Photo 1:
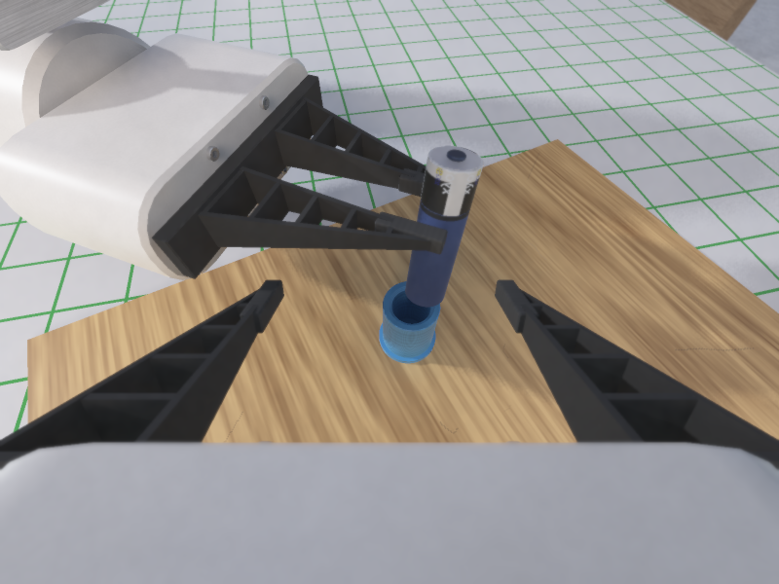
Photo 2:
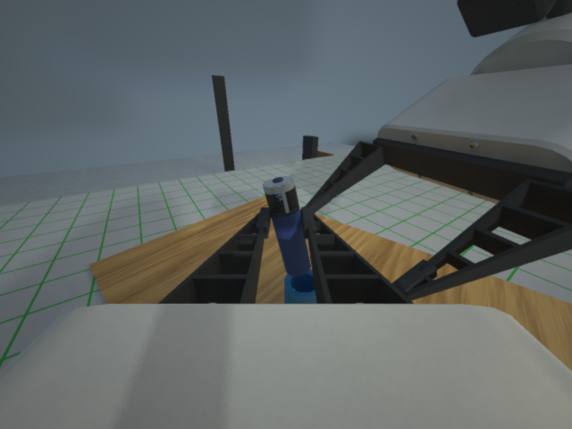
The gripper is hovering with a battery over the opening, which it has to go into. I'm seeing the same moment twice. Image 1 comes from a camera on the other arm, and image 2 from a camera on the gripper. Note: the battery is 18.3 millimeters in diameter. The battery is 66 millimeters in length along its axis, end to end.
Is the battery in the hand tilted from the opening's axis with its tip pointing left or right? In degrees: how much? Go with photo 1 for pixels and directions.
left, 2°
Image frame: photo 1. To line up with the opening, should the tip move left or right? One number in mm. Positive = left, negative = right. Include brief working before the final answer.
Tip at (424, 292), opening at (411, 304)
Gap along the axis ≈ 8.0 mm
Pushed straight in, it lands at (423, 301)
Its miss has a component of 10.7 px right
Scale that way ≈ 2.09 px/mm
Offset = 10.7 / 2.09 = 5.1 mm
So: +5.1
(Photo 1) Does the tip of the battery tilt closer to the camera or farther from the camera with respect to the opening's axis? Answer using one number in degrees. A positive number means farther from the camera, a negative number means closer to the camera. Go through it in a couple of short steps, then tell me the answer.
If it were straight, the battery would be seen about 32° from end-on
It's seen about 44° from end-on
Its back end leans 44 - 32 = 12° farther from the camera, so its tip points closer to the camera
So: -12
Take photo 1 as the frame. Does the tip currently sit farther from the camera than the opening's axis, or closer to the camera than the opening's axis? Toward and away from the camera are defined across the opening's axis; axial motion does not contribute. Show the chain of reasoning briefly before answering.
Photo 1: tip at (424, 292), opening at (411, 304)
Photo 2: tip at (298, 267), opening at (303, 280)
Let g be the gap along the axis, d the offset away from photo 1's camera, and s the offset to the right in photo 1
s ≈ 5.1 mm
In photo 1 it looks 6.5 mm out along the axis: 0.5 g + 0.87 d - 0.03 s = 6.5
In photo 2 it looks 8.6 mm out along the axis: 0.71 g - 0.2 d + 0.67 s = 8.6
Solving: g = 8.1 mm, d = 3.0 mm
So: farther
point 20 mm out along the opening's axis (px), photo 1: (414, 281)
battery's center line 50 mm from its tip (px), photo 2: (283, 204)
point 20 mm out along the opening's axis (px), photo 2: (304, 258)
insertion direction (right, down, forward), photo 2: [0.00, 0.89, 0.45]
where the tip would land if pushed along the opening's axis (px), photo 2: (297, 276)
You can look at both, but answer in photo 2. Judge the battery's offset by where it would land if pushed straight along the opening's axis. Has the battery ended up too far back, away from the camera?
Yes
